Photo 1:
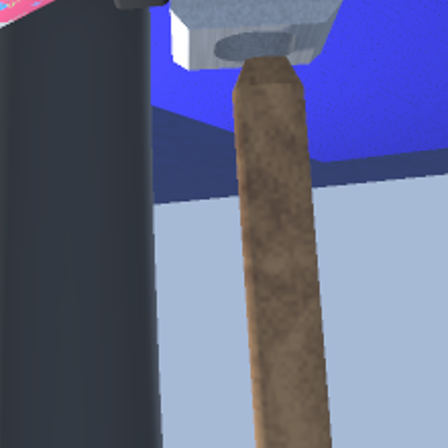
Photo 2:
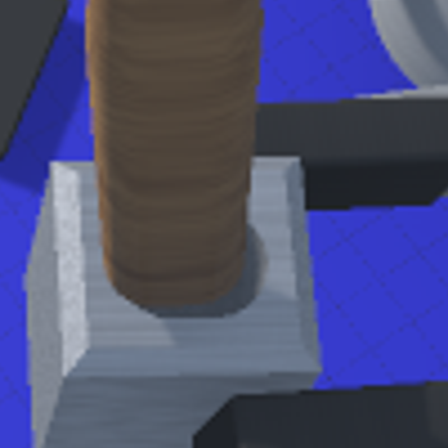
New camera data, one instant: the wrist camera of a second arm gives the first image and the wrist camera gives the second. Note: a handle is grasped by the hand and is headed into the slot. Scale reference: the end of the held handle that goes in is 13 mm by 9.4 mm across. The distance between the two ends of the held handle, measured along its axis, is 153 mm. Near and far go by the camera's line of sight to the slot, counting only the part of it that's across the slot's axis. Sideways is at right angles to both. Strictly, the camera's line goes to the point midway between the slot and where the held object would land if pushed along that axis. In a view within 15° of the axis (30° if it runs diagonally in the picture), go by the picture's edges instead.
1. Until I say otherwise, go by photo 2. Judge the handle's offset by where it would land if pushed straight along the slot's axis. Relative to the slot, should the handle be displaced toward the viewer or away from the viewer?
Away from the viewer
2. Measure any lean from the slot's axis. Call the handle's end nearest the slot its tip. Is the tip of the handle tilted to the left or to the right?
The tip is tilted to the right.
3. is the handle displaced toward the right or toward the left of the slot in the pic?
toward the left
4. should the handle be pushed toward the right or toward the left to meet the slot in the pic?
toward the right
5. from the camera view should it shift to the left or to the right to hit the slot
to the right
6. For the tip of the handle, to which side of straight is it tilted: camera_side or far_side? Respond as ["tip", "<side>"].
["tip", "far_side"]
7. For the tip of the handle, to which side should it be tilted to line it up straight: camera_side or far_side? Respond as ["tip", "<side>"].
["tip", "camera_side"]
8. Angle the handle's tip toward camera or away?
toward
